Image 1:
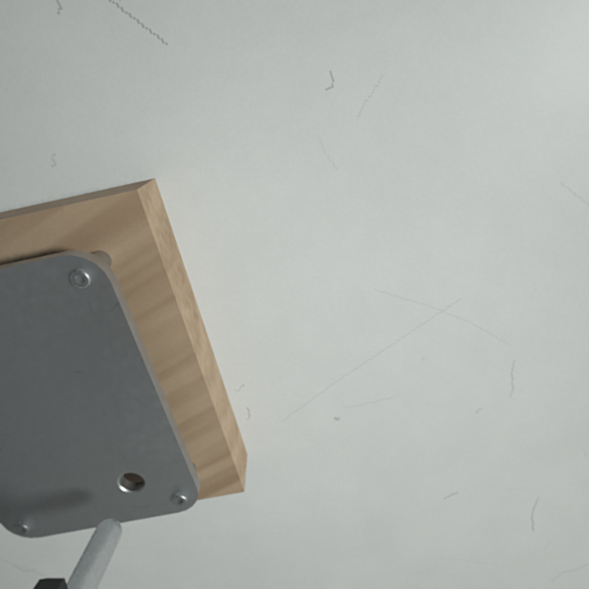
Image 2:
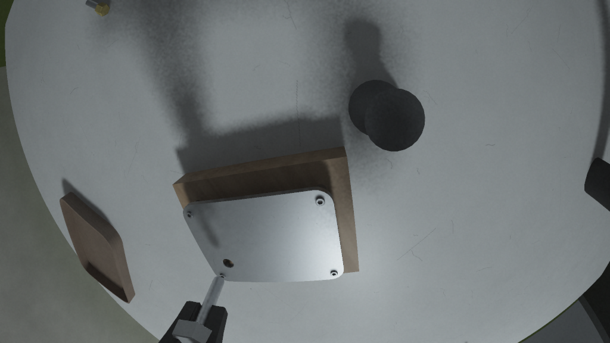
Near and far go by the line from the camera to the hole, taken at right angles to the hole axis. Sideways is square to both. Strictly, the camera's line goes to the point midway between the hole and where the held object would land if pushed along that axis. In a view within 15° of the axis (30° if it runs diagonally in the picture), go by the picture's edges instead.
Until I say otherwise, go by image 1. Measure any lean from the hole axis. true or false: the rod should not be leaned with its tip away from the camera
true
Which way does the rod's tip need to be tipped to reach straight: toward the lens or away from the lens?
Toward the lens, by 2.3°.
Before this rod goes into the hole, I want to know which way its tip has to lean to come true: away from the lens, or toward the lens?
Toward the lens
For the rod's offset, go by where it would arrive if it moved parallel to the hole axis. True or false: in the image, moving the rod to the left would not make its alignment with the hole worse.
False
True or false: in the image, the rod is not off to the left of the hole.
False
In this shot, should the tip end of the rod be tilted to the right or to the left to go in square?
It should be tilted to the left.
